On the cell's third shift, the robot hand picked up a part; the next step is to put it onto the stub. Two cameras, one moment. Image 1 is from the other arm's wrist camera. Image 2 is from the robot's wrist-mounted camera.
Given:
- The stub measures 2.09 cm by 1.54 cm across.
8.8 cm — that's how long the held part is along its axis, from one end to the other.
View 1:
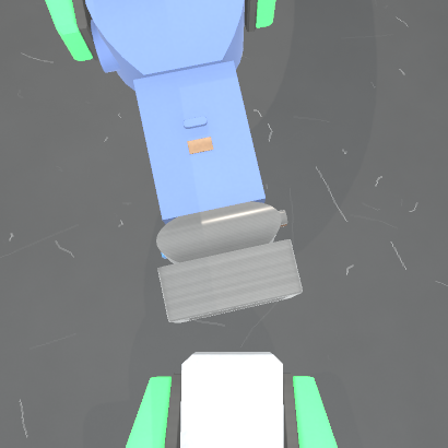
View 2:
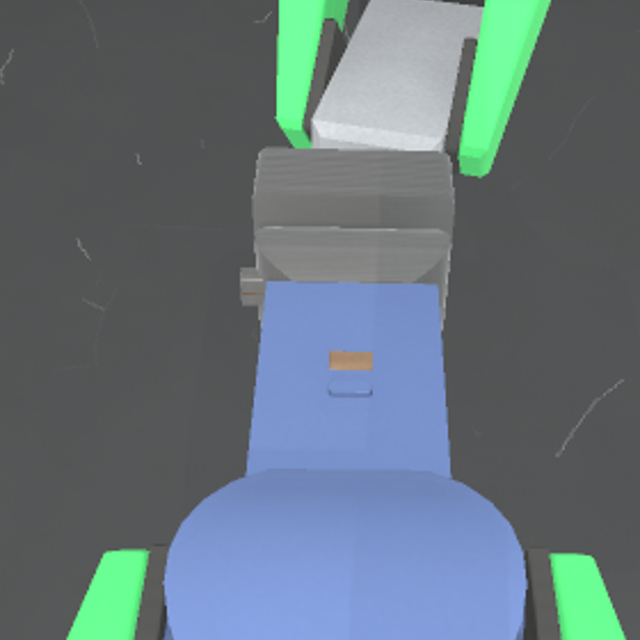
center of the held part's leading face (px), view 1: (236, 308)
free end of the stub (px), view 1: (232, 353)
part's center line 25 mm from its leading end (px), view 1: (212, 202)
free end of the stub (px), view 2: (372, 176)
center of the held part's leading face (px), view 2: (354, 210)
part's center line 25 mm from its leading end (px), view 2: (351, 323)
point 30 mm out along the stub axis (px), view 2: (325, 299)
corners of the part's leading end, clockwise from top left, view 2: (257, 146), (451, 150), (440, 267), (264, 264)
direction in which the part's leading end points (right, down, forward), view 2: [-0.02, -0.69, 0.72]
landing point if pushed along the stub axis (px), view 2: (368, 173)
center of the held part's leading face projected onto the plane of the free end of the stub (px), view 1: (236, 353)
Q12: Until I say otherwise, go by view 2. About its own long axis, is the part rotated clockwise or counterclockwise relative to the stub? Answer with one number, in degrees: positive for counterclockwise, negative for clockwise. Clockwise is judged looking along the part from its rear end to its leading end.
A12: 0.0
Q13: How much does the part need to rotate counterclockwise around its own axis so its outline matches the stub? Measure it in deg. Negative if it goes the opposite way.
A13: 0.0
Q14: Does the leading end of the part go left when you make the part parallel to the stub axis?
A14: no
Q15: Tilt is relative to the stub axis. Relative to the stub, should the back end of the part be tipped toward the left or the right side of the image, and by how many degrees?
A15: Toward the left side, 12.3 degrees
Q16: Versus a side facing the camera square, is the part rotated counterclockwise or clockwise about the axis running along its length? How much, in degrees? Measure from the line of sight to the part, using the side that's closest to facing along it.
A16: 0.2 degrees counterclockwise
